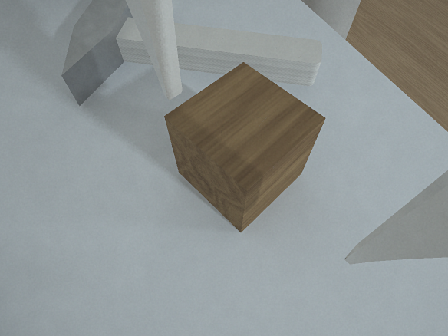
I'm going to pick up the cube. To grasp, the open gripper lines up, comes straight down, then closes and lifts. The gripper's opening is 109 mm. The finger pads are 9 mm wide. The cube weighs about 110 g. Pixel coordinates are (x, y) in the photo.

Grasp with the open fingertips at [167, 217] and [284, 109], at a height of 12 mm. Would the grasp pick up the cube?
Yes
